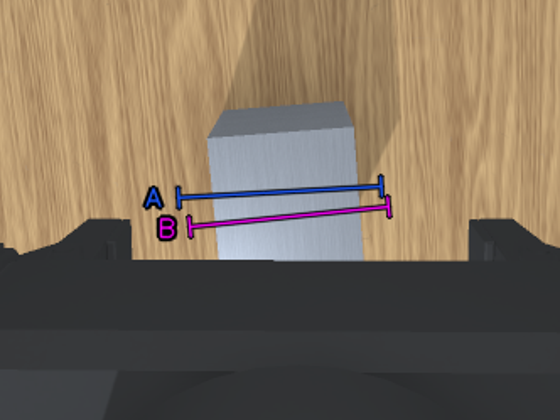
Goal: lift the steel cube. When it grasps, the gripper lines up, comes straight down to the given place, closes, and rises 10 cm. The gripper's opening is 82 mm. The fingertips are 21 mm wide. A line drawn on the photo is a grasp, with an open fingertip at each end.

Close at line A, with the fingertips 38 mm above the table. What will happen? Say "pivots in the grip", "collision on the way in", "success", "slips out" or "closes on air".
success
